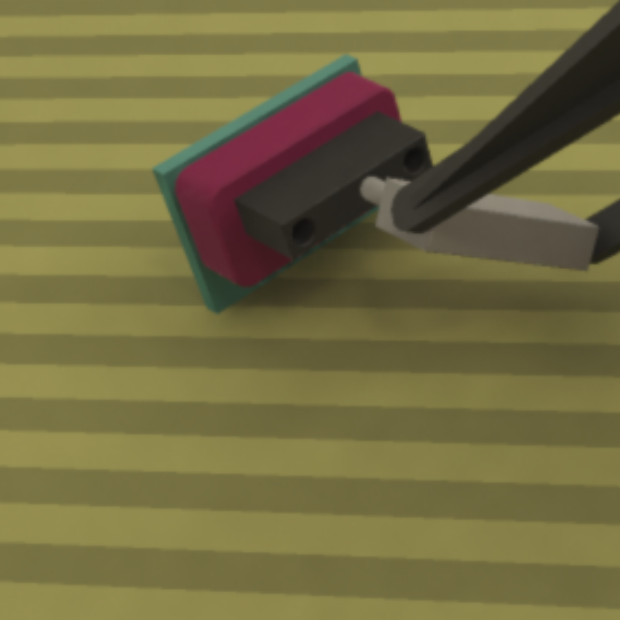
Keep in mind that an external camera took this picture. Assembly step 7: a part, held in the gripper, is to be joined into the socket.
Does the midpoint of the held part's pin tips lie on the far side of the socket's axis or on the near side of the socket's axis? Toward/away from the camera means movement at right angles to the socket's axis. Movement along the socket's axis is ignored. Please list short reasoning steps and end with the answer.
Leading end at [428, 196], socket at [360, 195]
Gap along the axis ≈ 10.7 mm
Pushed straight in, it lands at [401, 182]
Its miss has a component of 31.4 px to the far side
Scale that way ≈ 2.96 px/mm
Offset = 31.4 / 2.96 = 10.6 mm
Answer: Far side
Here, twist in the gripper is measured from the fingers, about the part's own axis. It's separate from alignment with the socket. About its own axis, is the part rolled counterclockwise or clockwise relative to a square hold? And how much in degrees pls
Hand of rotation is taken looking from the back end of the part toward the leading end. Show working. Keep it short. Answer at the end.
Across its leading end, its midline runs from [426, 207] to [431, 185]
Square in the fingers, that would run from [425, 207] to [431, 185]
So it's rolled about 2° counterclockwise
Answer: Counterclockwise, 2°
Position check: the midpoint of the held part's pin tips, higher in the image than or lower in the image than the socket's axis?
Higher
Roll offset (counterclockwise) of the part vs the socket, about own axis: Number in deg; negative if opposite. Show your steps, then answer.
Across its leading end, its midline runs from [426, 207] to [431, 185]
Matched to the socket, that would run from [431, 205] to [425, 186]
So it's rolled about 35° clockwise
Answer: -35
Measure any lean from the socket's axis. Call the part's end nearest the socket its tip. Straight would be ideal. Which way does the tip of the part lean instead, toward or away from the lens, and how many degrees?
Away from the lens, 6°
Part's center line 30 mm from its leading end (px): [501, 231]
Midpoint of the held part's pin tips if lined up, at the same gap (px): [388, 209]
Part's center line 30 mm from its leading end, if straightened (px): [509, 235]
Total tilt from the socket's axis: 6°
